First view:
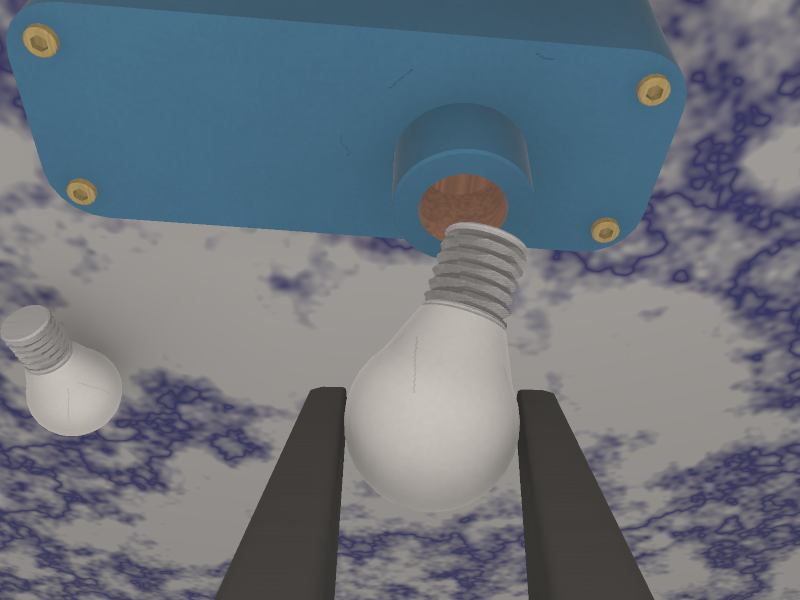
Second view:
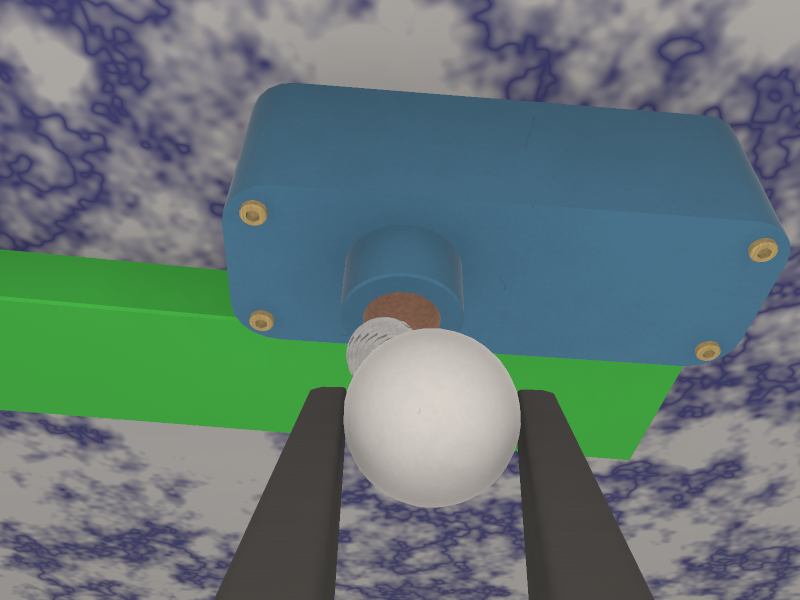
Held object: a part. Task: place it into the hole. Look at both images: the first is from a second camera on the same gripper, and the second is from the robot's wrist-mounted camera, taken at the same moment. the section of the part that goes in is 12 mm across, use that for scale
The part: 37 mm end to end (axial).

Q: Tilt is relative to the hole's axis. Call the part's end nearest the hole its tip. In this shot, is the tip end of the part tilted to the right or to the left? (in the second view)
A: It's tilted to the left.
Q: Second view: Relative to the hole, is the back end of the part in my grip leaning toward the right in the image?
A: Yes
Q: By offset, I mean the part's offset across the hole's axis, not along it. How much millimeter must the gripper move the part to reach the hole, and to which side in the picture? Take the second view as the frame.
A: 3.1 mm to the right
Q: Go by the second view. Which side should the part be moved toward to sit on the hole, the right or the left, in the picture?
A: right
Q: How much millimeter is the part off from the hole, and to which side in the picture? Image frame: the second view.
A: 3.1 mm to the left
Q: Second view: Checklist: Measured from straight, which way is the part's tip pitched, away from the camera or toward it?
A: The tip is pitched 30.3° away from the camera.
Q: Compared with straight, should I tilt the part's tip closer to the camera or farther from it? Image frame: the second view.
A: Closer to the camera.
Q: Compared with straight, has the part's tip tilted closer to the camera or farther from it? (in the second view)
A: Farther from the camera.
